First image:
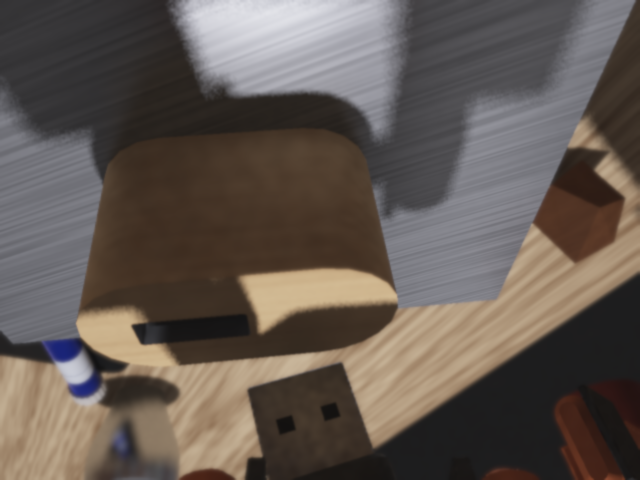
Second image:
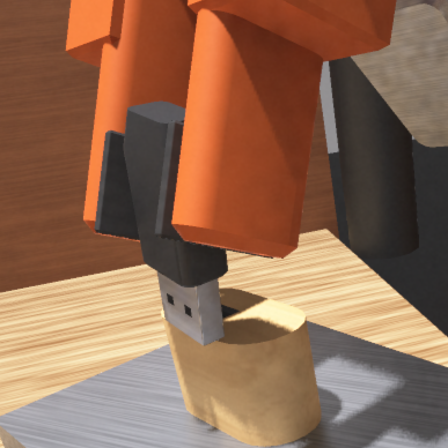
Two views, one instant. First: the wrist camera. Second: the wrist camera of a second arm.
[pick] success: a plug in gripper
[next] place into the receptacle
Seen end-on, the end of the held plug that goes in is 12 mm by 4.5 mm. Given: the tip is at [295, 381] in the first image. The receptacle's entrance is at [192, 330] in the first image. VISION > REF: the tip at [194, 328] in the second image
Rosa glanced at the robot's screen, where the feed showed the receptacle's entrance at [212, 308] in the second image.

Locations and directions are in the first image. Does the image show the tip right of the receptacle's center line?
yes

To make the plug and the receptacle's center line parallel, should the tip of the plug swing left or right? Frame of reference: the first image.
right

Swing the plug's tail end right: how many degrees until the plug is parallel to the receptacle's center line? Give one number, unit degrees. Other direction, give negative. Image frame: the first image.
-11

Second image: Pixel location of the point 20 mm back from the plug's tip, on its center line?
[179, 222]

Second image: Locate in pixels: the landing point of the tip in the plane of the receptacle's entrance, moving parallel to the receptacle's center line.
[197, 341]

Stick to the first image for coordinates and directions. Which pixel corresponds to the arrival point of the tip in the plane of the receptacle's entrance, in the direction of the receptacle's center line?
[294, 362]

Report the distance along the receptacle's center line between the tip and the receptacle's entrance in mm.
2.5 mm

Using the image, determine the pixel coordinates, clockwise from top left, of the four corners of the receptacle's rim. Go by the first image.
[129, 324], [246, 313], [251, 335], [141, 345]

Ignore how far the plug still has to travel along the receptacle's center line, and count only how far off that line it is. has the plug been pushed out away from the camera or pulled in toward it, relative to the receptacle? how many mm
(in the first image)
pushed out away from the camera, 9.3 mm

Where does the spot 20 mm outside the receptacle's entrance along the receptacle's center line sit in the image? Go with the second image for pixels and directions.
[189, 208]

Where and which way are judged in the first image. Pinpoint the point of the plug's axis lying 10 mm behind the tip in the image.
[319, 461]

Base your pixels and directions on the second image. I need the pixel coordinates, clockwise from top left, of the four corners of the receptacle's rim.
[184, 306], [204, 298], [240, 310], [219, 319]
